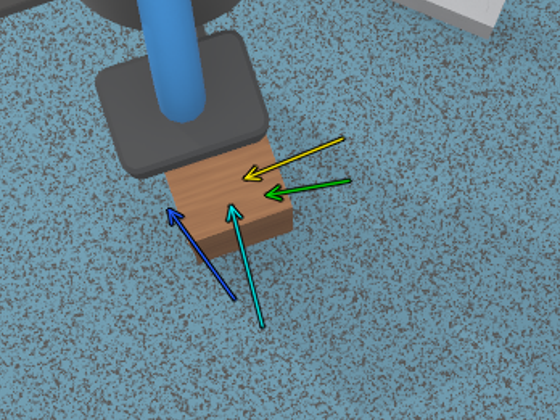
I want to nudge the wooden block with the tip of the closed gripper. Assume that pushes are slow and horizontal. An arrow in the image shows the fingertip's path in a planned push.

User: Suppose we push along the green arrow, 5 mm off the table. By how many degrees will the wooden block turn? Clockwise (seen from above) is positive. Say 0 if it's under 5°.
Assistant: 0

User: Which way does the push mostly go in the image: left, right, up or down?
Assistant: left

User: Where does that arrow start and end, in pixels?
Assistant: From (349, 180) to (267, 195)
